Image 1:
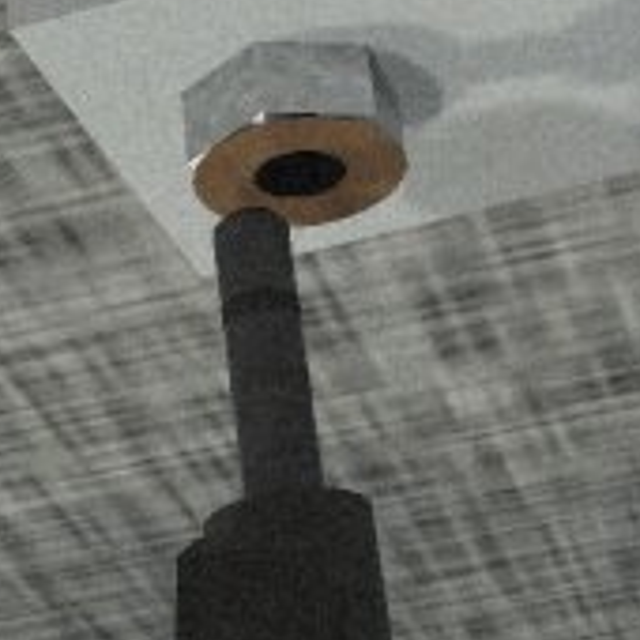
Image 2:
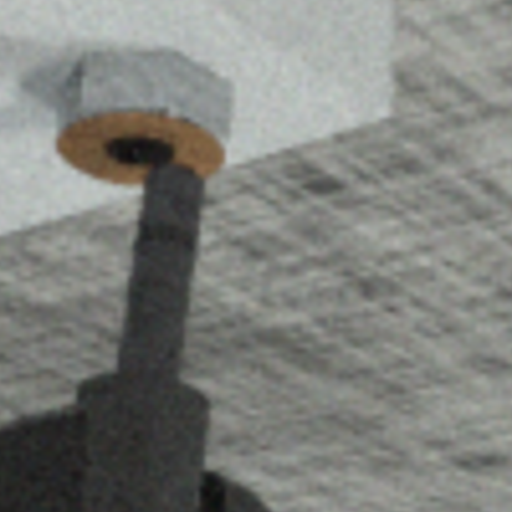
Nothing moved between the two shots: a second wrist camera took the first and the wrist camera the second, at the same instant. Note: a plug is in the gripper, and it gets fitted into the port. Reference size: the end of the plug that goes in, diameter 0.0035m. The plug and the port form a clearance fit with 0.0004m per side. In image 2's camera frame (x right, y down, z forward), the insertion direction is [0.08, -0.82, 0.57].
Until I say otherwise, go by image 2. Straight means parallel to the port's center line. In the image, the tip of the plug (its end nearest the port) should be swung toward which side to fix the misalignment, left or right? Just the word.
left
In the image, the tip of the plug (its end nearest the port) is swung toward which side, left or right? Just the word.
right
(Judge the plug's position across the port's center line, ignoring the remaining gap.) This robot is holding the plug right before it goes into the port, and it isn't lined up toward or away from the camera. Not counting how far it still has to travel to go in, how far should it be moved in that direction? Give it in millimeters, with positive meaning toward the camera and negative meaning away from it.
-1.4 mm
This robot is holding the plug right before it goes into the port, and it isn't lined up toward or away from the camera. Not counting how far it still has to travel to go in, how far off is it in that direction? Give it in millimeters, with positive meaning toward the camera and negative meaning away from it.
+1.4 mm
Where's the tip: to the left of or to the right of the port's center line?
Right
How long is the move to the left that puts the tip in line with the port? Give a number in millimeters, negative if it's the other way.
2.1
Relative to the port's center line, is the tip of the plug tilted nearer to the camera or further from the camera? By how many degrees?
3° further
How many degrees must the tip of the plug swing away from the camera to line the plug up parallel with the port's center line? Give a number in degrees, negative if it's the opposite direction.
-3
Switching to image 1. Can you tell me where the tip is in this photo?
(248,218)
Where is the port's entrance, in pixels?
(299,173)
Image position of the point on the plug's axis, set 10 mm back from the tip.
(276,428)
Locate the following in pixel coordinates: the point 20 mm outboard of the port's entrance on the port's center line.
(347,595)
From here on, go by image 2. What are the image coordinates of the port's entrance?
(140,151)
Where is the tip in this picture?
(176,173)
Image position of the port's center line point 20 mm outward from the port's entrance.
(113,482)
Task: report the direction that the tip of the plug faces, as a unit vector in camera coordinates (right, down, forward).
[0.13, -0.78, 0.61]
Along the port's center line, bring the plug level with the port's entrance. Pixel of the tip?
(178,143)
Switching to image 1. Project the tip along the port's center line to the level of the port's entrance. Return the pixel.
(245,182)
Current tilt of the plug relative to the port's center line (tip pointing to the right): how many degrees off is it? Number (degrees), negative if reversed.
-1
